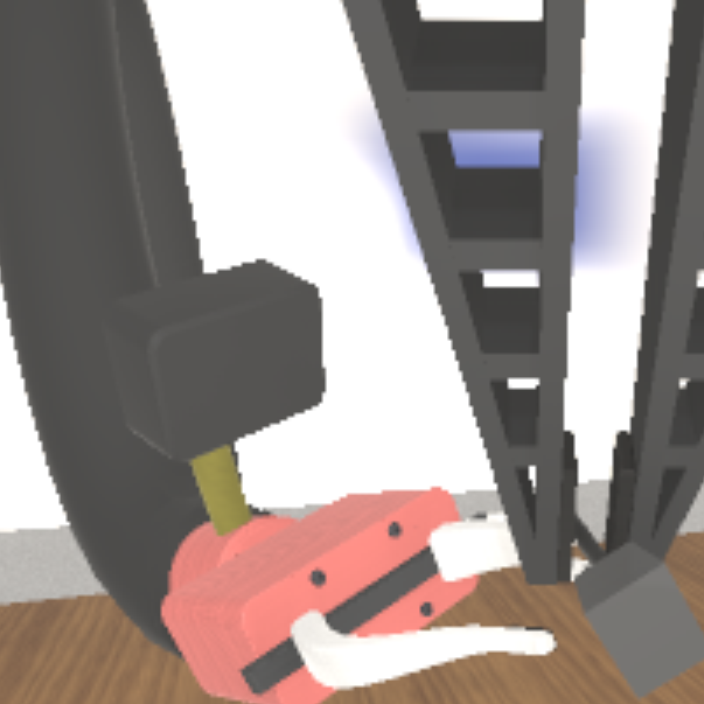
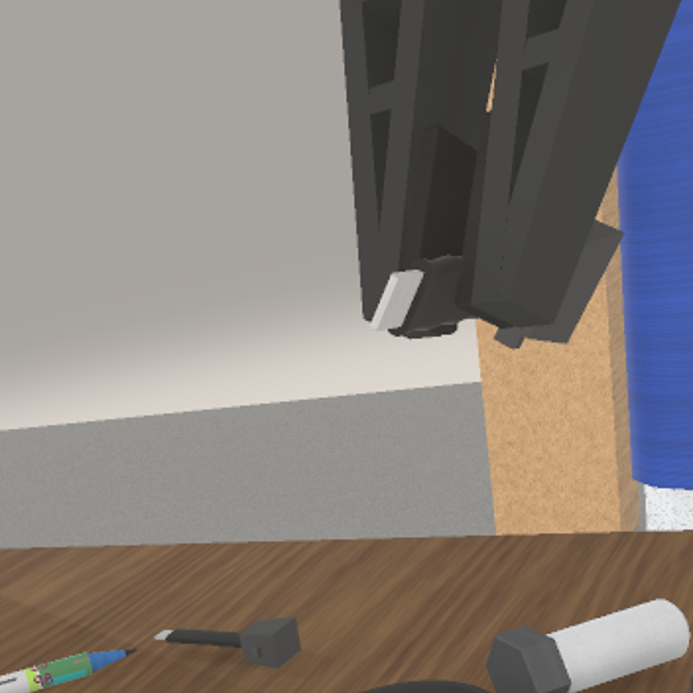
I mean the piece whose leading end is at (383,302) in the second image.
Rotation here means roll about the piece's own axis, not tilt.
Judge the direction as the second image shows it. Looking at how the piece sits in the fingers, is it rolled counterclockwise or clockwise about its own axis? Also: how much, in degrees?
31° clockwise
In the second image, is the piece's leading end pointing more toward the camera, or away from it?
Toward
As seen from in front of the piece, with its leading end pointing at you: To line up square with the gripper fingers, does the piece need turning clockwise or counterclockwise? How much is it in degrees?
31° counterclockwise
